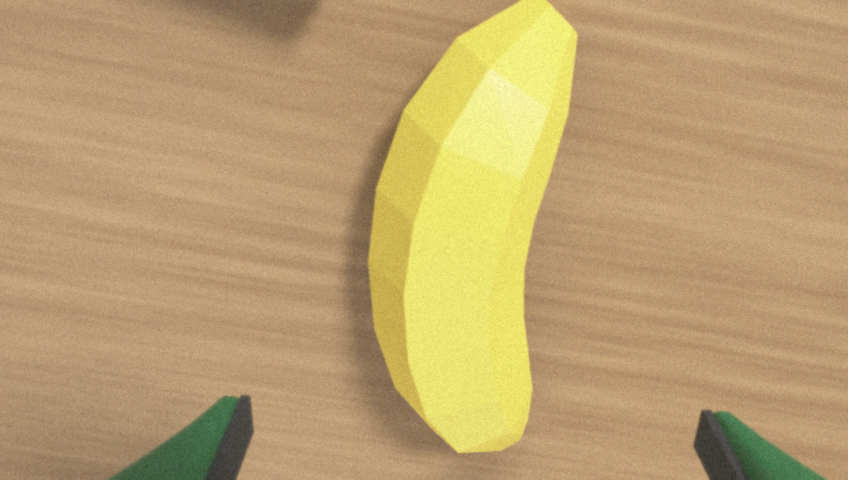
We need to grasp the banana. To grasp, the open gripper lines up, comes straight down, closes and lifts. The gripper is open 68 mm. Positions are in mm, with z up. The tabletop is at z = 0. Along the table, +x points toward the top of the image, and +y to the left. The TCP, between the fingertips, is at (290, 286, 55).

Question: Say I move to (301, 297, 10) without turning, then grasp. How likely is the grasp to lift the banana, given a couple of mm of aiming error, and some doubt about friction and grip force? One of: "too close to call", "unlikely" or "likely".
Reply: likely

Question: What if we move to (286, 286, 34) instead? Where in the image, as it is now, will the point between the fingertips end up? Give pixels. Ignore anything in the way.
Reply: (468, 364)

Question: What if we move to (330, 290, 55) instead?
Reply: (451, 175)
